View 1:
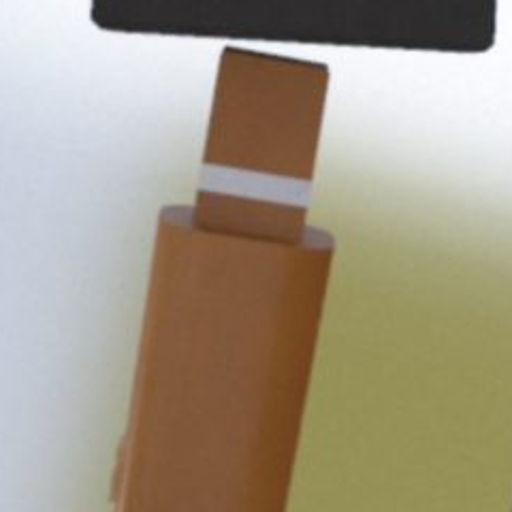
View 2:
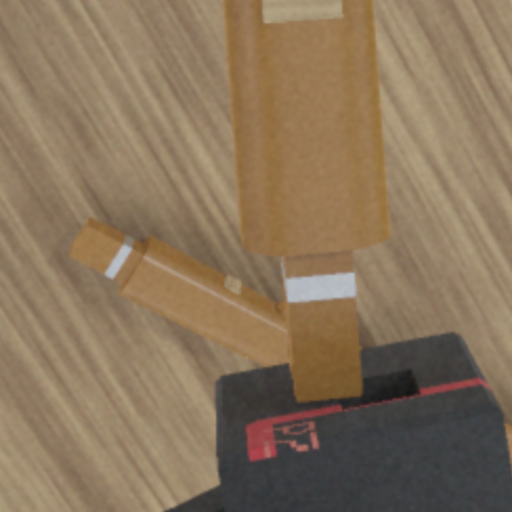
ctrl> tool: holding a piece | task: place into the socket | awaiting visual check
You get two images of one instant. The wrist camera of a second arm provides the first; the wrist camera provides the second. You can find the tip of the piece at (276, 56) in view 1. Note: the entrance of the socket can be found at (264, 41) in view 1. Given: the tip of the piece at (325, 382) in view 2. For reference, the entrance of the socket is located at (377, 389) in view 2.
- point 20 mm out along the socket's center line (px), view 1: (251, 375)
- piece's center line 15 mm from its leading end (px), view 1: (234, 306)
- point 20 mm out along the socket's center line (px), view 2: (322, 78)
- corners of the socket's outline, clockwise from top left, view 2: (334, 383), (411, 369), (421, 394), (341, 410)
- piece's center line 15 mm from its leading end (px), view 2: (308, 153)
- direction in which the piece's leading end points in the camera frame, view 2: [0.02, 0.96, 0.28]
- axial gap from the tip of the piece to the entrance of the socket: 1 mm
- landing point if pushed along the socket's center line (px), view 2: (328, 395)
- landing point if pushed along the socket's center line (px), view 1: (277, 41)
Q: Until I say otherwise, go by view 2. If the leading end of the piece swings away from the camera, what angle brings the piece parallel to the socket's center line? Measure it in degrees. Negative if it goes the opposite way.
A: -7
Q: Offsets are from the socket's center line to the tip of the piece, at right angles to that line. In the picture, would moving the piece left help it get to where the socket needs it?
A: No
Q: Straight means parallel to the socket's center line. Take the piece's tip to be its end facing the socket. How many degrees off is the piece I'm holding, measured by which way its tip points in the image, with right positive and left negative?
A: -6°
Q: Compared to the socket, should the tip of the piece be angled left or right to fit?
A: Right.
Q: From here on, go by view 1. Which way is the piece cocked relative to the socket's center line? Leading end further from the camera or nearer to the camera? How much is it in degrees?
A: nearer, 5 degrees
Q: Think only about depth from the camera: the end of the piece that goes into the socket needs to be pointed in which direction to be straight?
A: Away from the camera
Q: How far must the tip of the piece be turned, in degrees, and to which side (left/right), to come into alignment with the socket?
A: 7 degrees, left
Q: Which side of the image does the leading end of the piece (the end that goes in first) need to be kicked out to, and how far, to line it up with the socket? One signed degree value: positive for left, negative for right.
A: 7°
